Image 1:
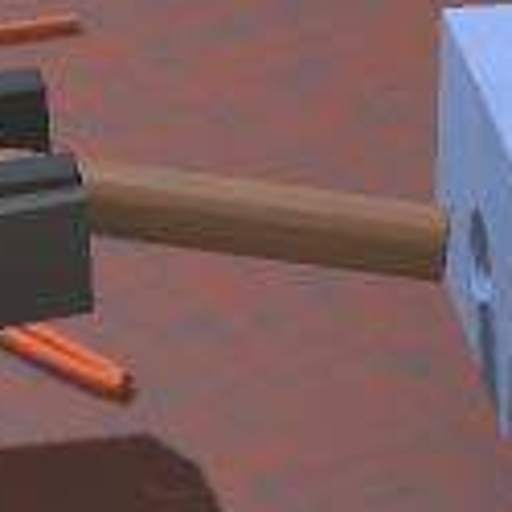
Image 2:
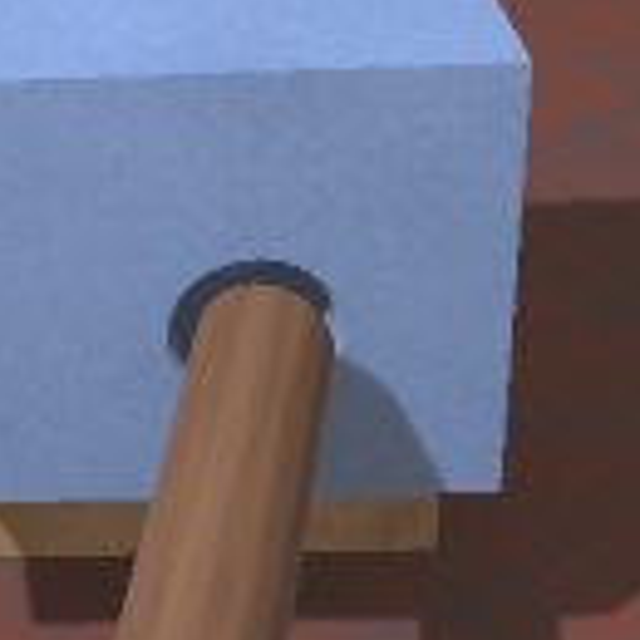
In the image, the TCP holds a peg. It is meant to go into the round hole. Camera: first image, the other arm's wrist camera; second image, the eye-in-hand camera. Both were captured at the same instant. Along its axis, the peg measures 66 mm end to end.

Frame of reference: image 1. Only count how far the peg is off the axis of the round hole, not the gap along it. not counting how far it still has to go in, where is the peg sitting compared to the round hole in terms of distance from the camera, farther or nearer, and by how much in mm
nearer, 1.0 mm
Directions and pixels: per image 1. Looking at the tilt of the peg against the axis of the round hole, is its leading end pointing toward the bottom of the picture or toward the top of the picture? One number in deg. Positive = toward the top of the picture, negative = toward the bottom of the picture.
-12
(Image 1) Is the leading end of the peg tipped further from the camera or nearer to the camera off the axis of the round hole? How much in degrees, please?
13° nearer
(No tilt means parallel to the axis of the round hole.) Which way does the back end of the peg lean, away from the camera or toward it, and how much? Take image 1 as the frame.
Away from the camera, 13 degrees.
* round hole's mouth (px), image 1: x=479, y=259
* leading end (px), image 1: x=446, y=245
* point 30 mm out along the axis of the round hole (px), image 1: x=212, y=278
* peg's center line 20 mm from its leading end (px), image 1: x=268, y=221
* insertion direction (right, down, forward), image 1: [0.99, -0.06, 0.12]
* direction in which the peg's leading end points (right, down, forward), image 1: [0.99, 0.12, -0.12]
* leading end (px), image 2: x=265, y=343
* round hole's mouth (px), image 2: x=255, y=333
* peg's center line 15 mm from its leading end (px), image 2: x=234, y=486
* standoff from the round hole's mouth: 3.7 mm
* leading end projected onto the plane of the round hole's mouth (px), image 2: x=254, y=307
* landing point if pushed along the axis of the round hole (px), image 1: x=480, y=242
